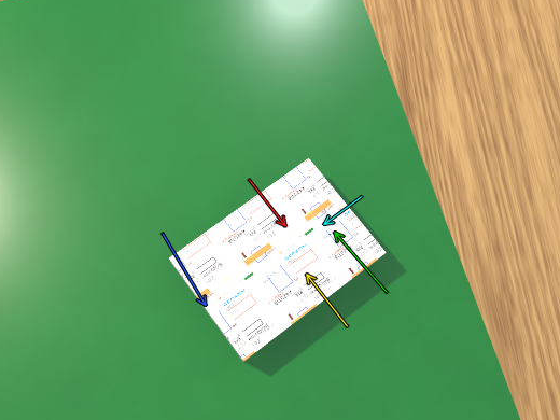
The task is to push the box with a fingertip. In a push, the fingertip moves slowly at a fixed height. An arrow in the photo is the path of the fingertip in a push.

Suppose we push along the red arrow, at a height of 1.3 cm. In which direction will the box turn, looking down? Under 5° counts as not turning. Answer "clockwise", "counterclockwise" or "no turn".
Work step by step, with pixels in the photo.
The push goes from (249, 179) to (285, 225).
In the photo, it goes mostly down.
The center of mass is at (276, 258).
The push's line passes right of the center of mass.
Pushing down, right of the center of mass, turns it clockwise.
Answer: clockwise
